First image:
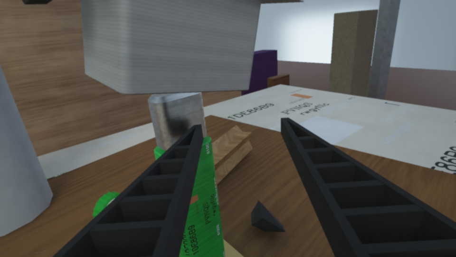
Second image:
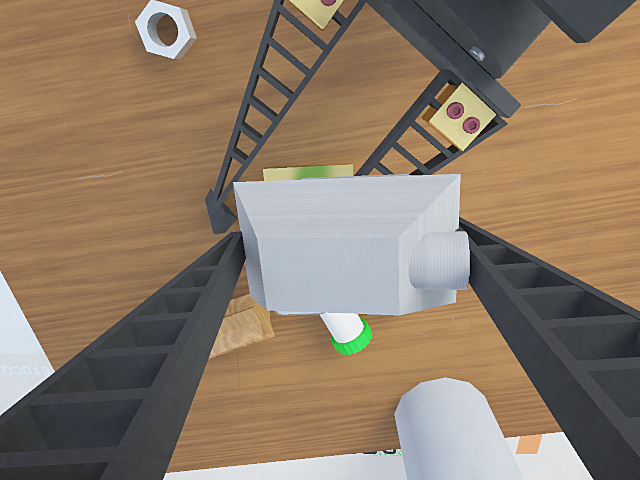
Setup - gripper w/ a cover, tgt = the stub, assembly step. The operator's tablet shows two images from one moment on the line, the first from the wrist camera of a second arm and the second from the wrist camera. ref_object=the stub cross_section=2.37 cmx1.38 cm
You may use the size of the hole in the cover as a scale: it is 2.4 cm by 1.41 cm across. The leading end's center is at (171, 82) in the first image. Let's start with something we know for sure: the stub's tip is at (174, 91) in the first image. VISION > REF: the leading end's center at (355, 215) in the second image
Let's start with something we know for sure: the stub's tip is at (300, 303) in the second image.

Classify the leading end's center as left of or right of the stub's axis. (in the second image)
Right
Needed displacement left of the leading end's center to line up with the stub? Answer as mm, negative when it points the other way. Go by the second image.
19.6
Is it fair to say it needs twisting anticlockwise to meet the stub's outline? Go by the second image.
No
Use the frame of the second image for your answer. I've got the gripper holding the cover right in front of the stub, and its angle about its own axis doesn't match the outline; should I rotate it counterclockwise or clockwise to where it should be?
Rotate it 2.0° clockwise.
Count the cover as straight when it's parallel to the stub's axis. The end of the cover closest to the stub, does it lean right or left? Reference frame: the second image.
It leans right.
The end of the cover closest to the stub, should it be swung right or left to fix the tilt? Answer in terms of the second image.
It should be swung left.
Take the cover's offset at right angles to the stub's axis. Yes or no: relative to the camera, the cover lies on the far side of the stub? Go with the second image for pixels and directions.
No
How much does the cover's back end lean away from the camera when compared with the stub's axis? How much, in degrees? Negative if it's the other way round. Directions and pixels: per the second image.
-4.0
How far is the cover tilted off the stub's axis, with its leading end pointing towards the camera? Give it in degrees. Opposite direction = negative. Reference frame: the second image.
-4.0
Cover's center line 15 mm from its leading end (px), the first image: (174, 22)
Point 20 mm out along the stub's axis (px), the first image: (166, 44)
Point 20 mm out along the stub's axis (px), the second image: (297, 335)
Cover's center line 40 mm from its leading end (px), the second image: (333, 265)
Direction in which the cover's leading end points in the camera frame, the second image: [0.21, -0.34, 0.92]
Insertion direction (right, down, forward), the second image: [0.01, -0.41, 0.91]
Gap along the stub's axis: 12.2 mm
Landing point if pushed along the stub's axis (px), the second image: (353, 203)
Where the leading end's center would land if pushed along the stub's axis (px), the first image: (178, 125)
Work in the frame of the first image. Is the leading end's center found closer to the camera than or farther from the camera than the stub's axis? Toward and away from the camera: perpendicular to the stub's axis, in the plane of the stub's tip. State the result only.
Closer
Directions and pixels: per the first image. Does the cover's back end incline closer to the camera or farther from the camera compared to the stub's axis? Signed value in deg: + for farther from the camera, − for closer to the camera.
1.4
